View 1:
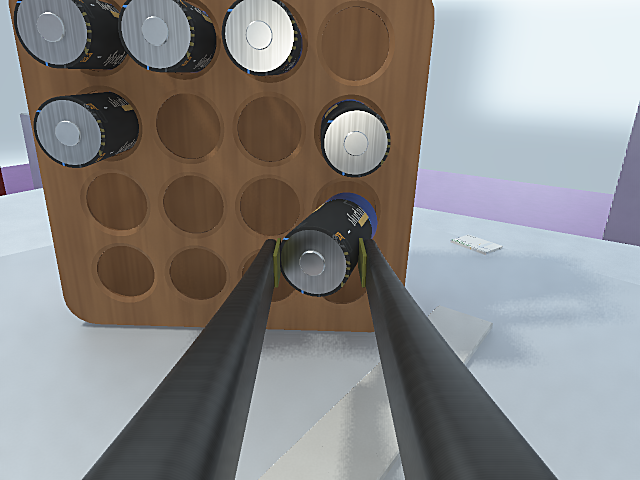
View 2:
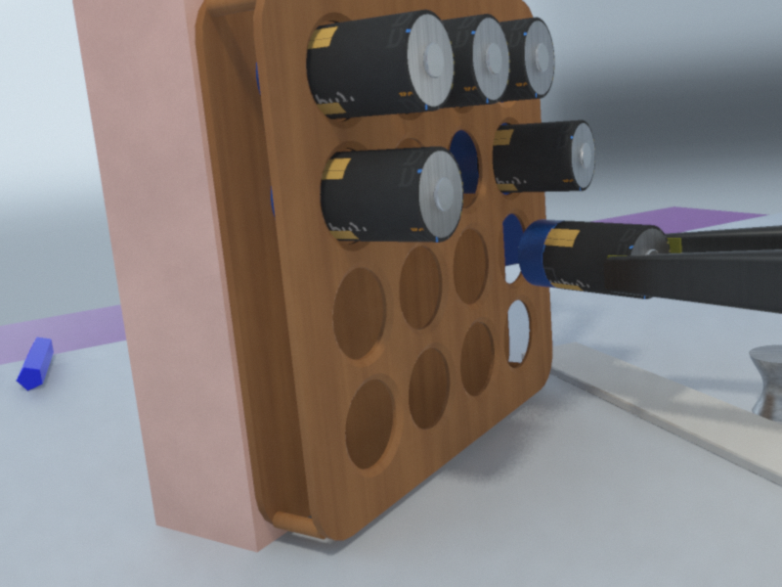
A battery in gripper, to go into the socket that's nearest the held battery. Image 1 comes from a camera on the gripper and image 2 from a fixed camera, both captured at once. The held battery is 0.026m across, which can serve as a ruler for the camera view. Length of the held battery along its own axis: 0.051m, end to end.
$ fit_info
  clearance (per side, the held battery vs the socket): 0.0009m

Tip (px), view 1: (348, 221)
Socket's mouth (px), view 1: (346, 211)
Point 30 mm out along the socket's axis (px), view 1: (350, 233)
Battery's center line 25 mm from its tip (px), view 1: (332, 239)
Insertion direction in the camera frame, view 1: [0.00, -0.35, 0.94]
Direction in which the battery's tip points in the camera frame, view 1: [0.30, -0.32, 0.90]
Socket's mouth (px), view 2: (516, 248)
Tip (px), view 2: (539, 252)
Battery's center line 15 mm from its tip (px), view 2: (570, 255)
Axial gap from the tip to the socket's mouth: 9.9 mm
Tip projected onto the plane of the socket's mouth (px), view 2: (516, 252)
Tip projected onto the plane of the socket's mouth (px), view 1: (347, 214)
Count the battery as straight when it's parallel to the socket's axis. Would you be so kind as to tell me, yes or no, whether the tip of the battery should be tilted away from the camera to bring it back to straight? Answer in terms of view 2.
No
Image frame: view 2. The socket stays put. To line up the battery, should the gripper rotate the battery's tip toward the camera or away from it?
Rotate the tip 17° toward the camera.
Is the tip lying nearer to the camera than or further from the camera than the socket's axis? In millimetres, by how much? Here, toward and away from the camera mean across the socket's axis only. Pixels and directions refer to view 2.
0.8 mm further
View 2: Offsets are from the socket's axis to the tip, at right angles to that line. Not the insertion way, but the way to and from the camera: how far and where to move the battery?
0.8 mm closer to the camera
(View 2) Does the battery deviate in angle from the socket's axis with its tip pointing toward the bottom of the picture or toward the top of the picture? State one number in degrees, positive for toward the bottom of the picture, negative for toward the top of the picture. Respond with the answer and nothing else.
-3
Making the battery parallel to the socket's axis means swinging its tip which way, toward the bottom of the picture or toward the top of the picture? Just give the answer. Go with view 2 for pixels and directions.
Down
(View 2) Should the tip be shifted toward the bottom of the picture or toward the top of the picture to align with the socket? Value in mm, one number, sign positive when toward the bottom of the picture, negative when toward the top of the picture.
-1.4
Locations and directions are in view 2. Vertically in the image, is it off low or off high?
Low
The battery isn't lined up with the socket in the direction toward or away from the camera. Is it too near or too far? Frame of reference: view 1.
Too far
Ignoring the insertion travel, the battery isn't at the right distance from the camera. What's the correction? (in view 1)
Bring it closer to the camera.
